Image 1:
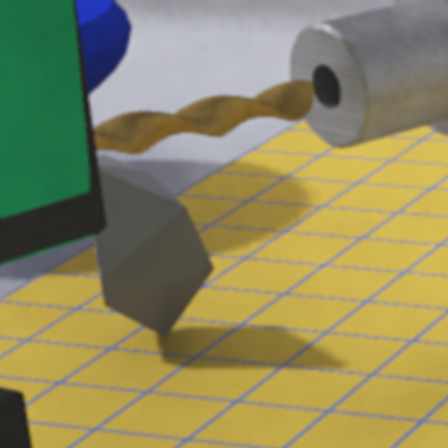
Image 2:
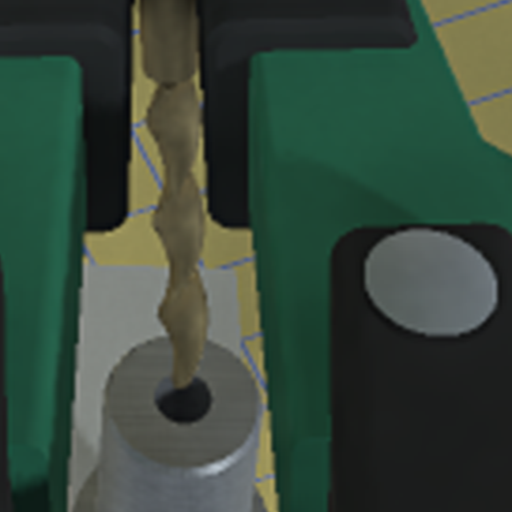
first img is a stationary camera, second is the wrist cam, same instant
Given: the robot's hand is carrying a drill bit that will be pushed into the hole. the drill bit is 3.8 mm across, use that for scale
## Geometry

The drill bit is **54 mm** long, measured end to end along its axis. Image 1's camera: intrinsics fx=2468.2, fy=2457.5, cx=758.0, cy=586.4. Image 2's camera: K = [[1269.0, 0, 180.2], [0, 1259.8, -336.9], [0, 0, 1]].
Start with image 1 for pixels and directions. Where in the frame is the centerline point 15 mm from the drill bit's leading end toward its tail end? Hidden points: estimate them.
(186, 122)
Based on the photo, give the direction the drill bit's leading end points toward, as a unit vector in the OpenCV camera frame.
[0.60, -0.30, 0.75]
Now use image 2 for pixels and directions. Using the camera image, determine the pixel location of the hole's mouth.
(183, 398)
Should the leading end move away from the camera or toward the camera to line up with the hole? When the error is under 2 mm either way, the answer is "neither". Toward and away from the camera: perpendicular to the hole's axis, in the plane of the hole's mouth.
neither
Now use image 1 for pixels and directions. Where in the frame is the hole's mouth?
(326, 87)
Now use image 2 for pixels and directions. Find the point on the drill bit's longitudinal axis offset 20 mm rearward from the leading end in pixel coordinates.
(175, 174)
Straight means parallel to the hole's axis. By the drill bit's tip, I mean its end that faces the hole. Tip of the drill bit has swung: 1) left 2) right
2
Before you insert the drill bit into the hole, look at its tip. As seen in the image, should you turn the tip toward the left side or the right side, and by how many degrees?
The left side, 5 degrees
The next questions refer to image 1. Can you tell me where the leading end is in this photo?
(306, 98)
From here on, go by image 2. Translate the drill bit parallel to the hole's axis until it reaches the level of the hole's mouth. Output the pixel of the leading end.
(183, 391)
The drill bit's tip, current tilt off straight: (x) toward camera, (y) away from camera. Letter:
y
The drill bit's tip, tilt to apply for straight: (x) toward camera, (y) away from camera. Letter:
x
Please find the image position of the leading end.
(185, 367)
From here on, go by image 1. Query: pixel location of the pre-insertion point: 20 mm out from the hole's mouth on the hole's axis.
(154, 131)
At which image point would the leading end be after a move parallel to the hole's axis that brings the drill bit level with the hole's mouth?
(327, 93)
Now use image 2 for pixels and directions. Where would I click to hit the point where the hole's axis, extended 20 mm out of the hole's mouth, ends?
(202, 192)
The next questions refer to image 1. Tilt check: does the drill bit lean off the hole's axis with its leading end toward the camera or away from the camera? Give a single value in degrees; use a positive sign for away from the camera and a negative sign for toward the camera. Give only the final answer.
7
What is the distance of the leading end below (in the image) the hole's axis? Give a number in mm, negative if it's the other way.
0.6
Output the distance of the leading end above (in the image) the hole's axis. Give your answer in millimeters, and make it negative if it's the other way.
-0.6
